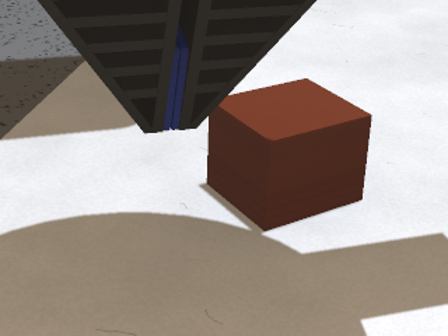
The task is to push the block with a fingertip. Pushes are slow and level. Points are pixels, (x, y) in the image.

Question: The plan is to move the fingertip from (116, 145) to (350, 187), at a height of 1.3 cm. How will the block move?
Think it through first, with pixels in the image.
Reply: In the image, it goes mostly right.
The center of mass is at (286, 150). Projected to the push's height, it's at (287, 138).
The push's line passes below the center of mass.
Pushing right, below the center of mass, turns it counterclockwise.
Answer: It slides, and turns counterclockwise by about 35° (seen from above).
